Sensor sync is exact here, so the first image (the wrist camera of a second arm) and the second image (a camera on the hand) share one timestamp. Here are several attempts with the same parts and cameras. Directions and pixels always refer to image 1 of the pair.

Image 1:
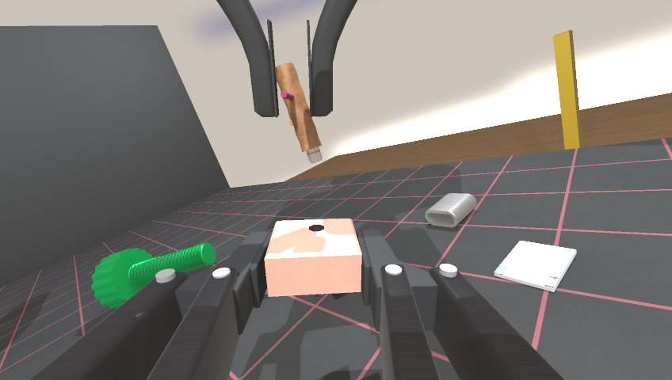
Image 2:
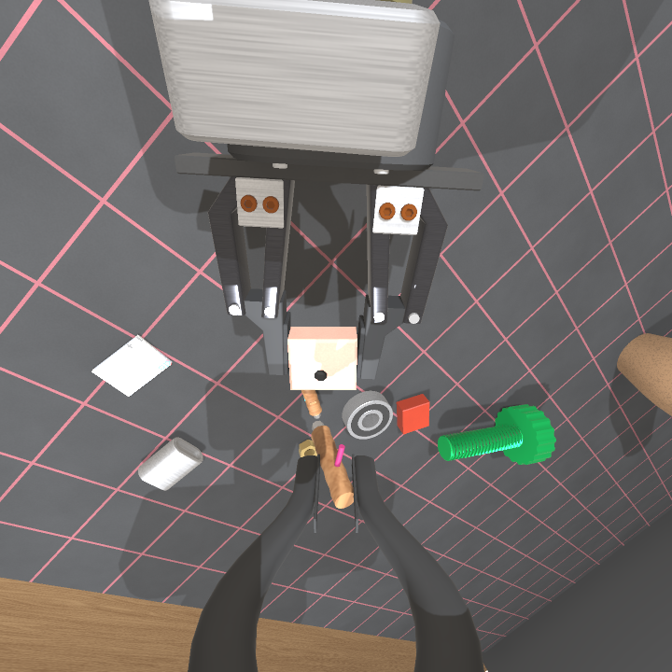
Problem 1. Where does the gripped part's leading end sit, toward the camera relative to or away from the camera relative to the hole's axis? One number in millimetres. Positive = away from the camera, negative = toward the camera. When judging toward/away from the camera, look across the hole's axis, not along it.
9.5
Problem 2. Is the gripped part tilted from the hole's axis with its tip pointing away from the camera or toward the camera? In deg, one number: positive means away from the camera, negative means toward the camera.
-9
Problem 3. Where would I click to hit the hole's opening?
[316, 227]
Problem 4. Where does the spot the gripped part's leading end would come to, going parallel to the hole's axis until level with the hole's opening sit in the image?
[318, 217]
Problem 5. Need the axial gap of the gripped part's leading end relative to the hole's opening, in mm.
23.9 mm

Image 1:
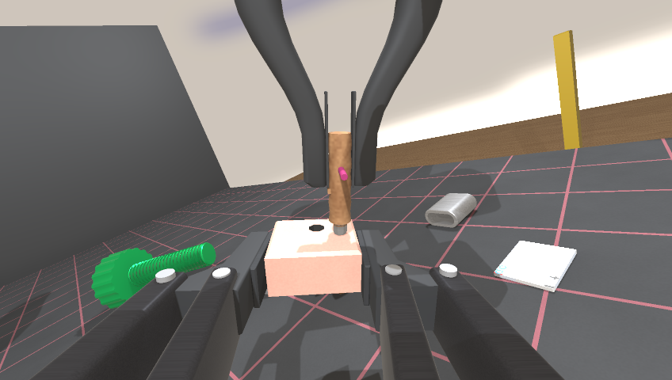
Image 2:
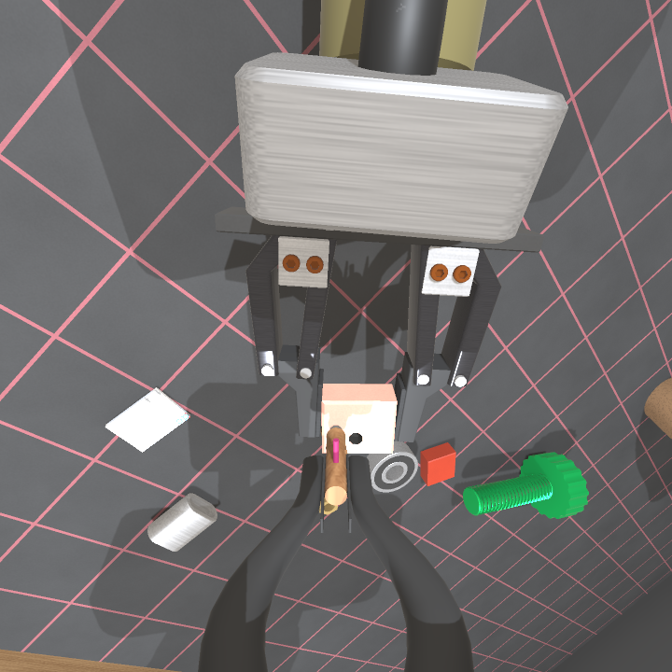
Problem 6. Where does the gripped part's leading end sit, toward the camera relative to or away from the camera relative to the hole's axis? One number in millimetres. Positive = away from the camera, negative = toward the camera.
-4.9
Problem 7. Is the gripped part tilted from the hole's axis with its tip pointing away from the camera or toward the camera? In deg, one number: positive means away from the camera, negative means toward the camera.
-2
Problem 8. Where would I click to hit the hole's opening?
[316, 227]
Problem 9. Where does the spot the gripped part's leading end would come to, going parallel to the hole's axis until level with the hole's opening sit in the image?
[339, 233]
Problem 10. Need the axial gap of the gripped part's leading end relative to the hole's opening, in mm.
0.2 mm

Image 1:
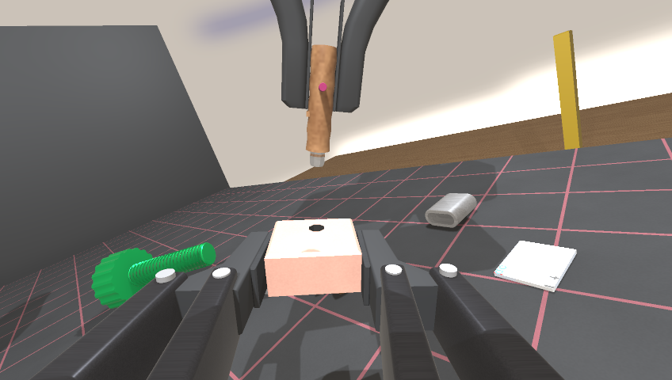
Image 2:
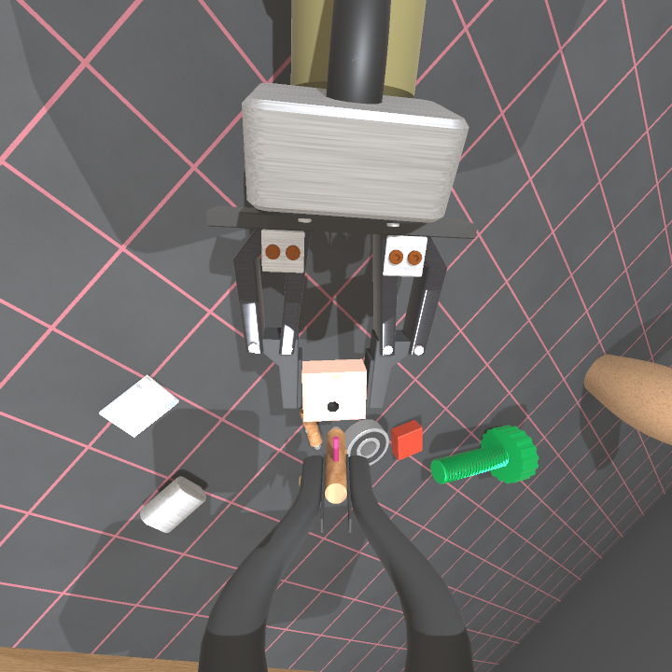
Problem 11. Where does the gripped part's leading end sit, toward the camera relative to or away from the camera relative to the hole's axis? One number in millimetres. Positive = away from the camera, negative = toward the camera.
-3.6
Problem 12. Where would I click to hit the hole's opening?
[316, 227]
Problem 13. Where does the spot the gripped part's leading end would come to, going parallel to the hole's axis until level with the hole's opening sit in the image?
[318, 232]
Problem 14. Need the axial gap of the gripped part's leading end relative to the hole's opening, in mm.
25.6 mm

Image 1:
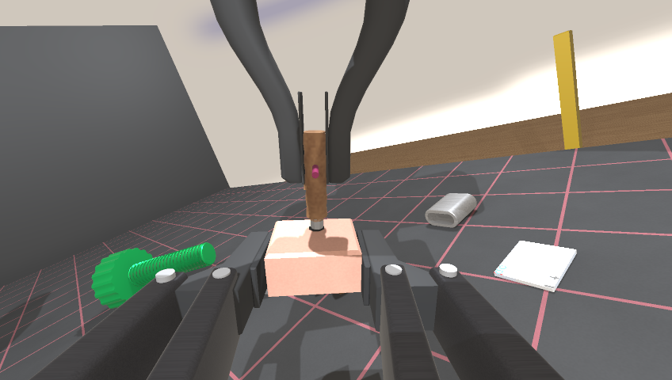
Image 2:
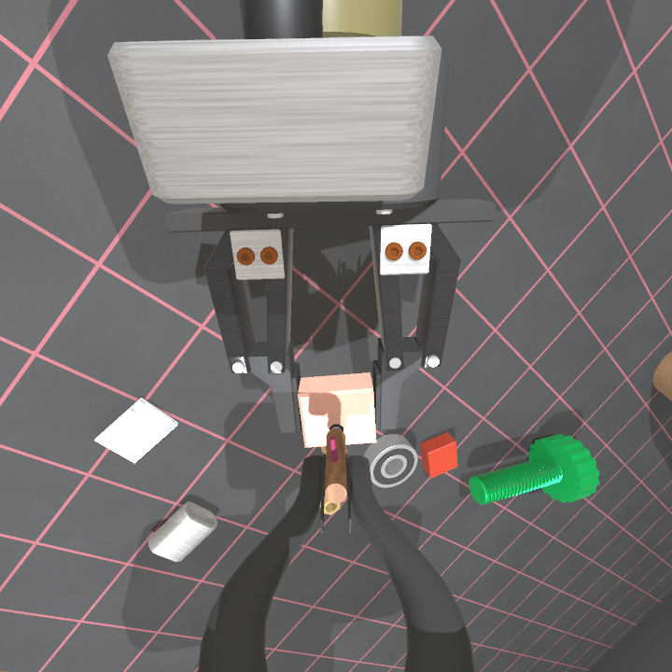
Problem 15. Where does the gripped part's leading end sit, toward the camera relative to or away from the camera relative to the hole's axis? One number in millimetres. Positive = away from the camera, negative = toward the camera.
0.2
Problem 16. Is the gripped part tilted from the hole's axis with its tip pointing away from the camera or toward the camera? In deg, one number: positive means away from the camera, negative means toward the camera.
0
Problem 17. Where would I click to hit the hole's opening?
[316, 227]
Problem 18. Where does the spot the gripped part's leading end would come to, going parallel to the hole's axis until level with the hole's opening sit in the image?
[317, 227]
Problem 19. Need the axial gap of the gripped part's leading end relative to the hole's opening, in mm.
0.2 mm

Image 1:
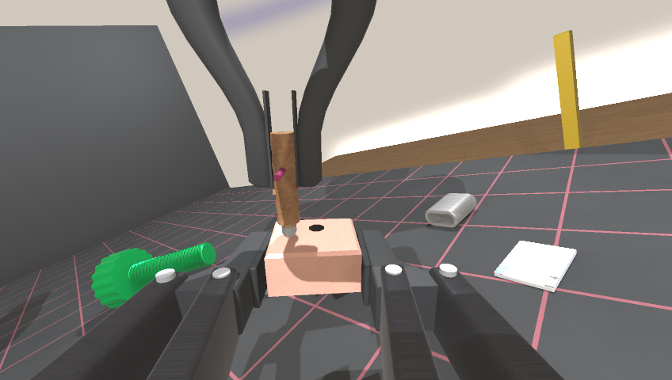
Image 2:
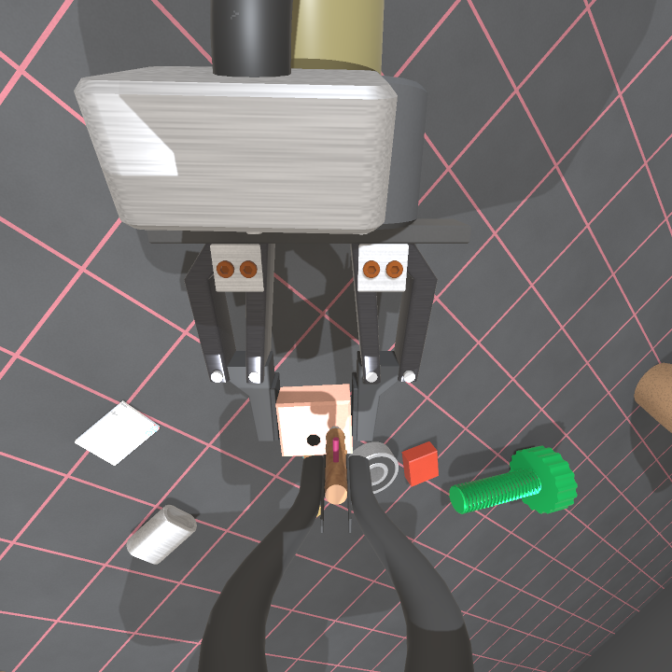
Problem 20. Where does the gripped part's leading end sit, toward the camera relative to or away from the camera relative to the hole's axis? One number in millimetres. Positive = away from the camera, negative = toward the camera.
-4.6
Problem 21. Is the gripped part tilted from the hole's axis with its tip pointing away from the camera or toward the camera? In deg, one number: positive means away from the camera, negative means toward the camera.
-2
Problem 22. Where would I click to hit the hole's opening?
[316, 227]
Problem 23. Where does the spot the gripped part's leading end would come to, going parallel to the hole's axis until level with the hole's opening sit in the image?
[289, 235]
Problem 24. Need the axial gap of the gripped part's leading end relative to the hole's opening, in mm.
0.5 mm
